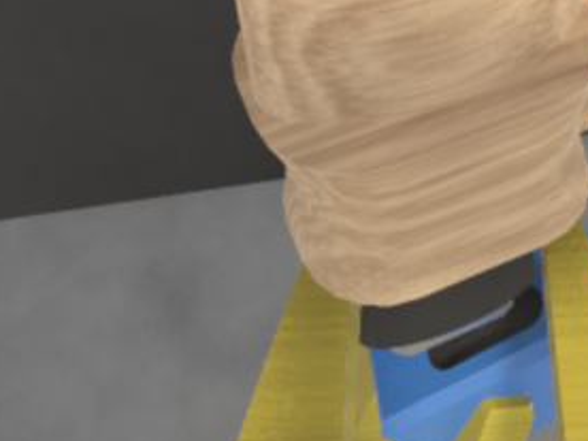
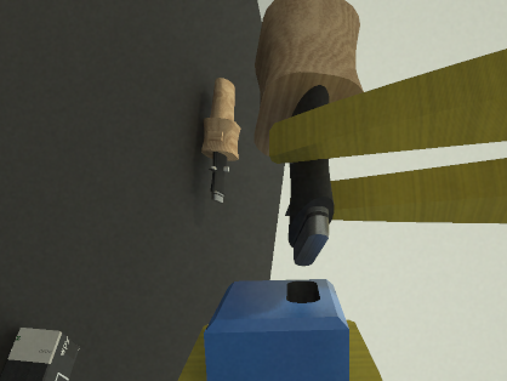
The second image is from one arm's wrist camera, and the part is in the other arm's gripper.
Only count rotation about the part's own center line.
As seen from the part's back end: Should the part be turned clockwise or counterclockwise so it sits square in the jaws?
Clockwise
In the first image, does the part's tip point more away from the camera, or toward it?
Away
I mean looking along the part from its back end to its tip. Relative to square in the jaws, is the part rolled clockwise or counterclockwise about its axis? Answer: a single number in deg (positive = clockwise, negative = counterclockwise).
-23
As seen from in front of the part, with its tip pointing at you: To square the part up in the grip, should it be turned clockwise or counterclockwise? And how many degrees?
Counterclockwise, 23°
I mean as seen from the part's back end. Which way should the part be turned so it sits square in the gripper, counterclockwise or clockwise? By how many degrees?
Clockwise, 23°
